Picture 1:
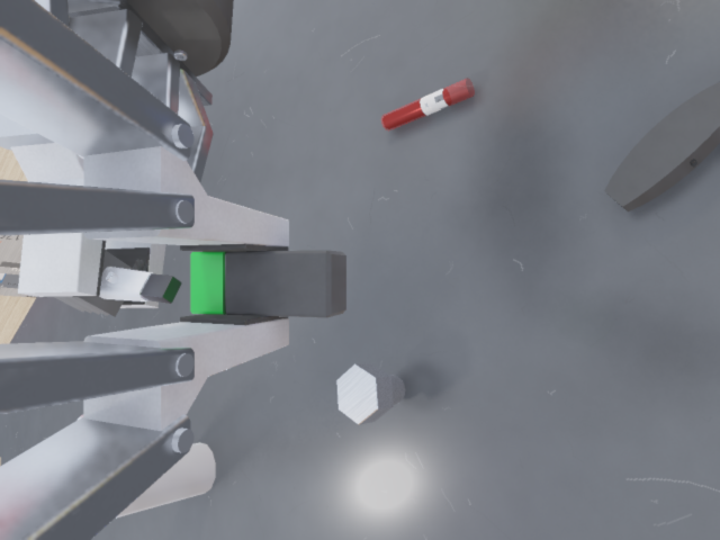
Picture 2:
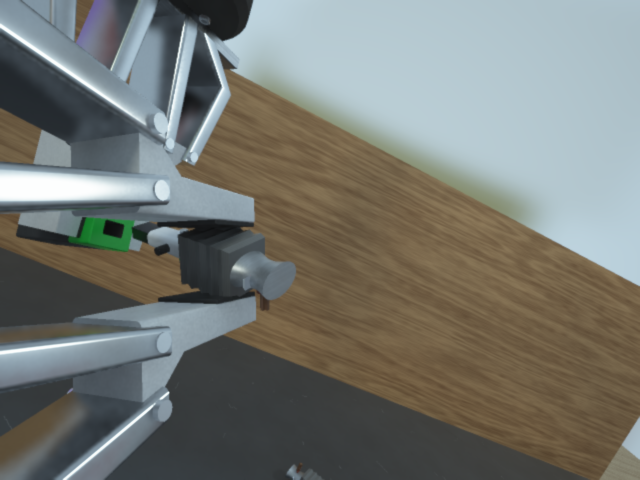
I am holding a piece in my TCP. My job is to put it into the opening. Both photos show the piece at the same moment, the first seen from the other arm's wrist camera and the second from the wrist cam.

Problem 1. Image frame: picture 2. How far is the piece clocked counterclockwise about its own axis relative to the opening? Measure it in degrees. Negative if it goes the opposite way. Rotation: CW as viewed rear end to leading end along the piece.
30

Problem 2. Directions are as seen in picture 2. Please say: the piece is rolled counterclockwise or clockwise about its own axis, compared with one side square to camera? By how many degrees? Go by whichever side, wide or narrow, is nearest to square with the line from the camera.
33 deg counterclockwise

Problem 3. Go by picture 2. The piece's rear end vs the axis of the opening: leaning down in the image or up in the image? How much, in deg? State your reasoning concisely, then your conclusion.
Leading end at (140, 229)
50 mm back along its center line: (245, 267)
If it were straight, that would be at (258, 238)
The difference has a component of 29.9 px down in the image
At about 3.23 px/mm, that's 29.9 / 3.23 = 9.3 mm
Its rear end leans asin(9.3 / 50) = 11° that way, so its leading end points up in the image
=> 11 deg down

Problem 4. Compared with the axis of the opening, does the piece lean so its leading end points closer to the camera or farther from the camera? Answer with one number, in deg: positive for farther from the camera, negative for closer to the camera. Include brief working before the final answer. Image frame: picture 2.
If it were straight, the piece would be seen about 43° from end-on
It's seen about 39° from end-on
Its rear end leans 43 - 39 = 4° closer to the camera, so its leading end points farther from the camera
=> 4

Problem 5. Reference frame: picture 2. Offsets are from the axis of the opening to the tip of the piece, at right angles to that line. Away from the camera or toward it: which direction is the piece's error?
Away from the camera.

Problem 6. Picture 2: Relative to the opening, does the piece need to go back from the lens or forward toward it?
Forward toward the lens, 2.4 mm.

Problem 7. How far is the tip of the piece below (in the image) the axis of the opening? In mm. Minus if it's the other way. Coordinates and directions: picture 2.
-0.5

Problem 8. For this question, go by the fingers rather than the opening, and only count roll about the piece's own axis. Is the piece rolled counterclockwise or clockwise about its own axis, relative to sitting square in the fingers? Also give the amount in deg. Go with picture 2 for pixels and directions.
18 deg counterclockwise

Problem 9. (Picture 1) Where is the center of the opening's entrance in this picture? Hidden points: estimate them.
(205, 282)

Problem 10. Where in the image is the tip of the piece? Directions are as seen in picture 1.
(172, 289)

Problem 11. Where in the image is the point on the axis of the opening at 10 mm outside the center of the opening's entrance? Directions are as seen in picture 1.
(176, 282)

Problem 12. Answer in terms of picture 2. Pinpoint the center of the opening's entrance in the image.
(113, 229)

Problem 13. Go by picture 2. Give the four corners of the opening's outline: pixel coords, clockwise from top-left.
(105, 219), (124, 224), (121, 238), (102, 234)

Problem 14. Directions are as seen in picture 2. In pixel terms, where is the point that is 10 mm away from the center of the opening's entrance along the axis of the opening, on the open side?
(133, 230)

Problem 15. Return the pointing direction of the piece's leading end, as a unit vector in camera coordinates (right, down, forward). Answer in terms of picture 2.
[-0.84, -0.24, 0.48]

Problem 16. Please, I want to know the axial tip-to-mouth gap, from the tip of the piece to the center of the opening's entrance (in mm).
10.8

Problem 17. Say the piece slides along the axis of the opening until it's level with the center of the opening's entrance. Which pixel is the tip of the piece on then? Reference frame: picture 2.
(119, 228)

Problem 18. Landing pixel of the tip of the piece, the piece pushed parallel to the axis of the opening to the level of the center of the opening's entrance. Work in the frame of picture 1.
(203, 290)
